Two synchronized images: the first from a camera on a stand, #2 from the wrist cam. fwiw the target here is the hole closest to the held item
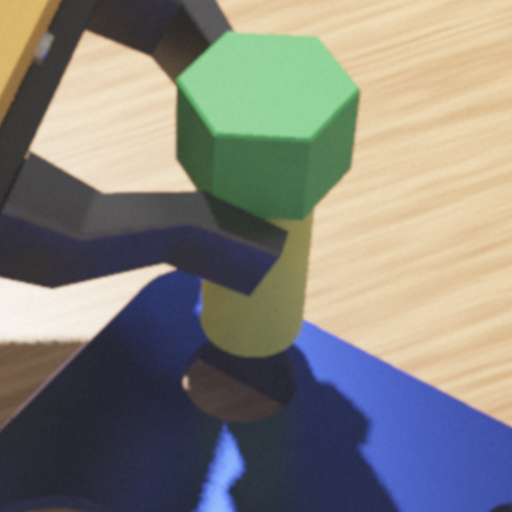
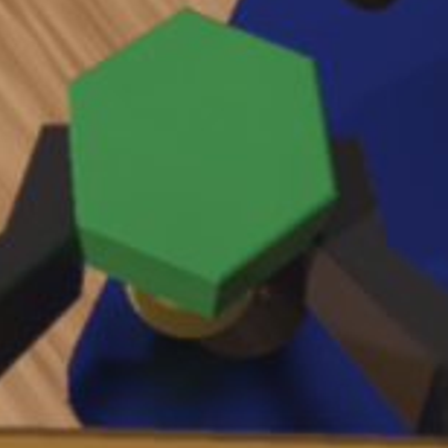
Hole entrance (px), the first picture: (239, 377)
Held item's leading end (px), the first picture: (251, 318)
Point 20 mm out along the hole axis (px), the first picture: (244, 305)
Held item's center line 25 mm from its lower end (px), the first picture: (258, 223)
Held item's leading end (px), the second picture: (191, 271)
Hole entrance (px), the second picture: (243, 286)
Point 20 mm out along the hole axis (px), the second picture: (250, 253)
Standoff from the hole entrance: 8 mm
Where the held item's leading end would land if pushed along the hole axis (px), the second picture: (190, 284)
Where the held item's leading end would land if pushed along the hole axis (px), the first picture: (249, 346)
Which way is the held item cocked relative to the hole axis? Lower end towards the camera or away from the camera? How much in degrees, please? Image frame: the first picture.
1° away
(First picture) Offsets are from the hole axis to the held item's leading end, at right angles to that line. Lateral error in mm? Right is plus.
1 mm
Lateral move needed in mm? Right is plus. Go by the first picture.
-1 mm
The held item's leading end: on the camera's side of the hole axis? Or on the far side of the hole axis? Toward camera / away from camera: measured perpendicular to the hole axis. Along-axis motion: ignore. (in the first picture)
Far side
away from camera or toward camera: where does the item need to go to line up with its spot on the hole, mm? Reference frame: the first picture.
toward camera, 8 mm
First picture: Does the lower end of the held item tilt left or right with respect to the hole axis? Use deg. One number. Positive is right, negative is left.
0
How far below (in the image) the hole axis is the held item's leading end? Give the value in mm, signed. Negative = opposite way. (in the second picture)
0
